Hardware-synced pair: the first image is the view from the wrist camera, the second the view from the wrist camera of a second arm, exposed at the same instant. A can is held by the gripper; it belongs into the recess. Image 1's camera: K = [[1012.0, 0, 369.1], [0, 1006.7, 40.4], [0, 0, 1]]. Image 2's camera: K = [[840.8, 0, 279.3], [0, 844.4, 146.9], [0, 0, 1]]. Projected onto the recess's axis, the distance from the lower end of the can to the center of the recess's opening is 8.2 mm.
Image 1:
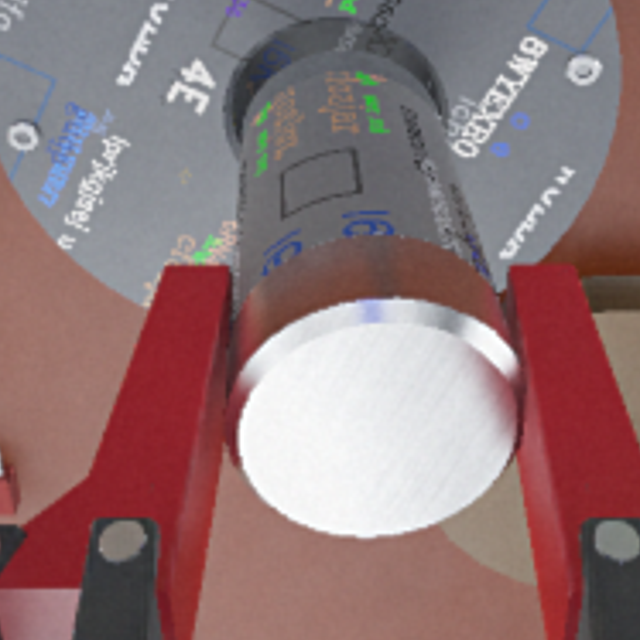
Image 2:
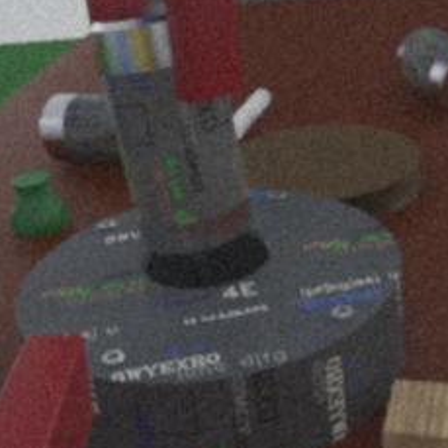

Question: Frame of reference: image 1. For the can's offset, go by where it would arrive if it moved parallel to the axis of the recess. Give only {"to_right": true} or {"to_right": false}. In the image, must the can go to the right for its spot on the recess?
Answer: {"to_right": false}

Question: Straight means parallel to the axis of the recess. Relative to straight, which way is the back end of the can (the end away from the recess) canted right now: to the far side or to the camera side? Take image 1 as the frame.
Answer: Camera side

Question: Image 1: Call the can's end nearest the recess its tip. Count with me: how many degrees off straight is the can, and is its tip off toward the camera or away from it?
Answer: 2 degrees, away from the camera.

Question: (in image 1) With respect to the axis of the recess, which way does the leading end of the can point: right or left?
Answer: Left
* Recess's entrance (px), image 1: (336, 119)
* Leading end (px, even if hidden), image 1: (341, 136)
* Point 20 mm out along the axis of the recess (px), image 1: (331, 172)
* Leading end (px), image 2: (200, 233)
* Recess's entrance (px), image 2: (207, 255)
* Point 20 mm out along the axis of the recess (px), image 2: (200, 203)
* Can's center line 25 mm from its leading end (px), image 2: (184, 166)
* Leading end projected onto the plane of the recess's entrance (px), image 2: (203, 254)
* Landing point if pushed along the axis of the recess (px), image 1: (342, 116)

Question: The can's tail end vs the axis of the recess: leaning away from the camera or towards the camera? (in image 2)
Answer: Away
